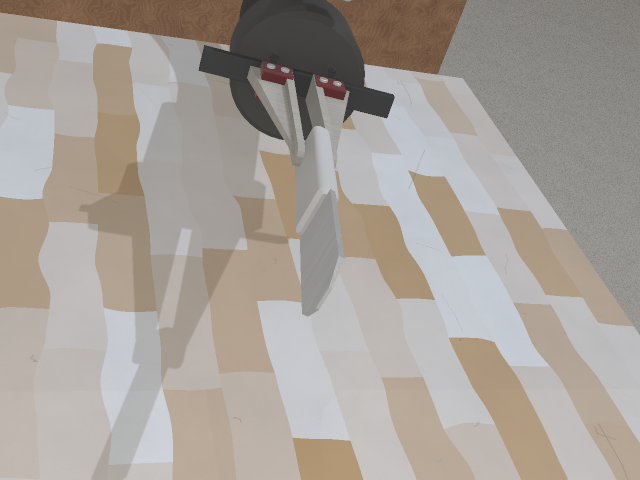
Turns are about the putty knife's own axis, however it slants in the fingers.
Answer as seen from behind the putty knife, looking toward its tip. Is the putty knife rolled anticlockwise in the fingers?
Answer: Yes
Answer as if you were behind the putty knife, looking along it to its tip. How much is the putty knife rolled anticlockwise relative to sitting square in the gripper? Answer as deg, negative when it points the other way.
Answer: 12.7
